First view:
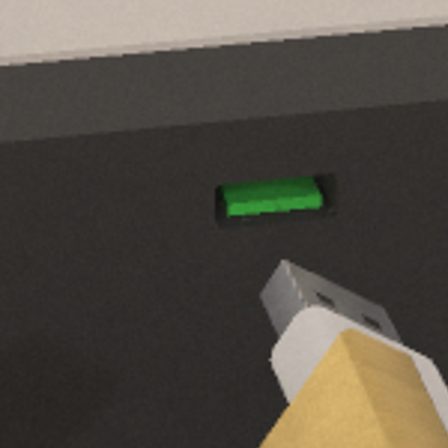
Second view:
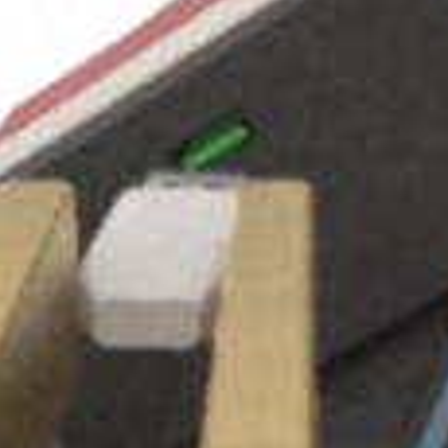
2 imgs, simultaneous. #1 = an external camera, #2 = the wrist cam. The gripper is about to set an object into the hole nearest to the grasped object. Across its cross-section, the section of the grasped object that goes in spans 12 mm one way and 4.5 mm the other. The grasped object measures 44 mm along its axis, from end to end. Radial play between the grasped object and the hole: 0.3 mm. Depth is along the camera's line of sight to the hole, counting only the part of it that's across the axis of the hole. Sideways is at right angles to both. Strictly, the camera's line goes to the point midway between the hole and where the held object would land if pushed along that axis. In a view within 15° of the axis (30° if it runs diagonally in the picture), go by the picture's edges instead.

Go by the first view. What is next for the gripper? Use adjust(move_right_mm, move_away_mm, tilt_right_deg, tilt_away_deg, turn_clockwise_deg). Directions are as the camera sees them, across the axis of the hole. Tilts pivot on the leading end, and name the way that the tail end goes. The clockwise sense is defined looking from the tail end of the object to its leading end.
adjust(0.0, 0.0, -1, 3, -33)
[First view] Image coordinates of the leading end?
(321, 301)
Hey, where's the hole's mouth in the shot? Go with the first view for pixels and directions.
(276, 201)
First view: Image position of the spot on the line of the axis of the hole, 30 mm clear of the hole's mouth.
(348, 360)
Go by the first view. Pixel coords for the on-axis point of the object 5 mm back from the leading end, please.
(334, 326)
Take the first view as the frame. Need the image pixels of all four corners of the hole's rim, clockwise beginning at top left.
(214, 185), (337, 173), (336, 217), (214, 230)
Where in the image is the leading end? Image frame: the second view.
(198, 191)
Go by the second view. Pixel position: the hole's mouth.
(210, 145)
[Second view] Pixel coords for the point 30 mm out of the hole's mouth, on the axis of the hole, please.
(191, 220)
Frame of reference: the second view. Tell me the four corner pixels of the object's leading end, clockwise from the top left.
(149, 173), (247, 174), (247, 209), (150, 208)
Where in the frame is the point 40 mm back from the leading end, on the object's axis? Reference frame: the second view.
(152, 307)
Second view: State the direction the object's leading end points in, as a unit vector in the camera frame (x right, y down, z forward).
[0.04, -0.28, 0.96]
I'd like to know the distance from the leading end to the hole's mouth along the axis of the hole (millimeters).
19.5 mm
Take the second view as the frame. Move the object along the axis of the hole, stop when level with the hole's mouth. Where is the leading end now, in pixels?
(210, 144)
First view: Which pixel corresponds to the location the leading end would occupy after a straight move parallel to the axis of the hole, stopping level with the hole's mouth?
(276, 201)
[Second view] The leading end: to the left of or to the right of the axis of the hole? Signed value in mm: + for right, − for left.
0.0
